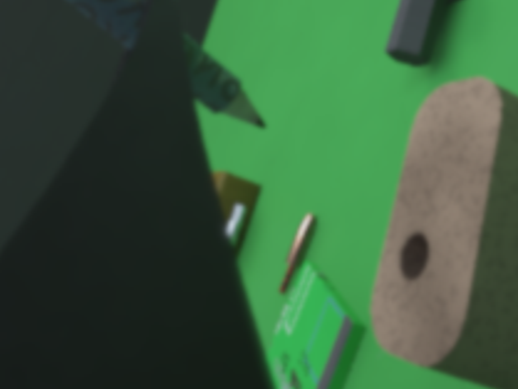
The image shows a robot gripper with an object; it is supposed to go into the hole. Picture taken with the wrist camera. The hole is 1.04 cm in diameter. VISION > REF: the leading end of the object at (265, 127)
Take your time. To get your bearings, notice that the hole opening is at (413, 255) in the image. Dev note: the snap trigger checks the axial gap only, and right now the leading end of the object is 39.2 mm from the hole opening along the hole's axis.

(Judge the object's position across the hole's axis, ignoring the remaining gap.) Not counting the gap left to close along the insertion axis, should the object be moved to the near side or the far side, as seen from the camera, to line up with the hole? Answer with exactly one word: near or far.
near
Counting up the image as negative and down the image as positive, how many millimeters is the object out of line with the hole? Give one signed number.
-14.2 mm
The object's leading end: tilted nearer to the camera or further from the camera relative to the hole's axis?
further
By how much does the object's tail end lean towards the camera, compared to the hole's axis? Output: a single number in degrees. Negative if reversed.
8
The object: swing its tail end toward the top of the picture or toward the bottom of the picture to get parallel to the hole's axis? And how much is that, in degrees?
down, 13 deg
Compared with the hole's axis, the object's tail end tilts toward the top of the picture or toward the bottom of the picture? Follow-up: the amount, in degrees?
up, 13 deg
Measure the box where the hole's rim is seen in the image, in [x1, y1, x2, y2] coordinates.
[399, 232, 428, 279]
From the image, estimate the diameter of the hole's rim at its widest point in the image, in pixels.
47 px
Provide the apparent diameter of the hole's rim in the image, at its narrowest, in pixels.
27 px
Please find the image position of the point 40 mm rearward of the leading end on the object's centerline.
(134, 22)
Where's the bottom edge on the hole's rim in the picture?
(405, 278)
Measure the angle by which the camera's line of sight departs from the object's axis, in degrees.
64 deg
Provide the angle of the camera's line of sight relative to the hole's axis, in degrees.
54 deg
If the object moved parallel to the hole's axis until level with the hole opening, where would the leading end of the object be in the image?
(396, 183)
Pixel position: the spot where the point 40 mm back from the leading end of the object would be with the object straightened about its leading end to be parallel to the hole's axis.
(106, 58)
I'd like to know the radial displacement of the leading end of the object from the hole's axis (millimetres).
21.4 mm
